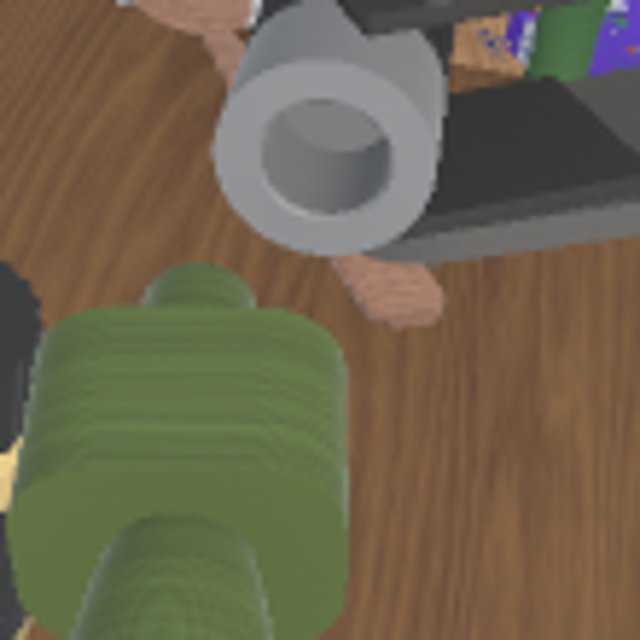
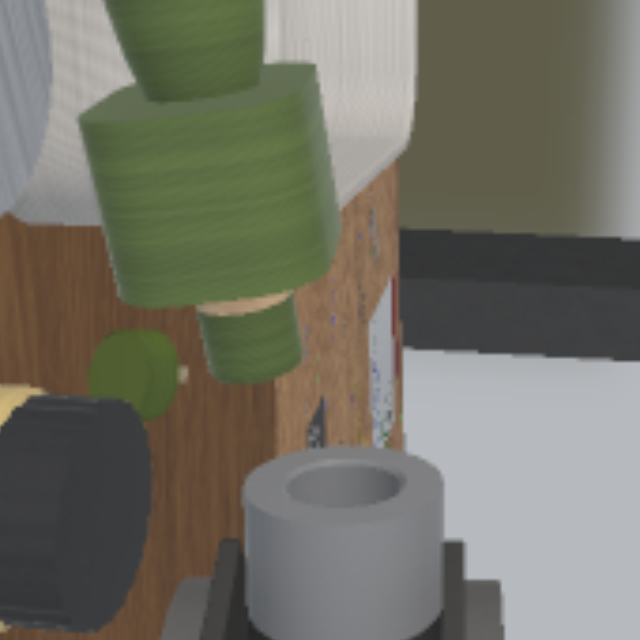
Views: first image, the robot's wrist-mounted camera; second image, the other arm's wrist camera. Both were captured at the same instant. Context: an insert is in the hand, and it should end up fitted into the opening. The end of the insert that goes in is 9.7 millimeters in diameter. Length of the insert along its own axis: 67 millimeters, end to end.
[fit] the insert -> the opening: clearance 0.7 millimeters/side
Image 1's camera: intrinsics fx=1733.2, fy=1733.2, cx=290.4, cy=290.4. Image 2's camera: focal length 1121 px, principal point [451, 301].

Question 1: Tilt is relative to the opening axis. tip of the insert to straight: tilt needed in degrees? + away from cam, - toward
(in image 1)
+5°

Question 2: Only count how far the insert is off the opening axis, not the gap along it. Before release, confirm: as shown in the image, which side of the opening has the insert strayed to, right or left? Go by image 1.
Left

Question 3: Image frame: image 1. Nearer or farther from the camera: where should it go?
nearer

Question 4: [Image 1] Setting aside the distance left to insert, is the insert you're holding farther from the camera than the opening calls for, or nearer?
Farther

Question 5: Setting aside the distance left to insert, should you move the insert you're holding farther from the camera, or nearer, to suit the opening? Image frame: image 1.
Nearer

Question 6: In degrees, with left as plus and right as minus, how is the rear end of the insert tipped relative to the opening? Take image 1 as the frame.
-9°
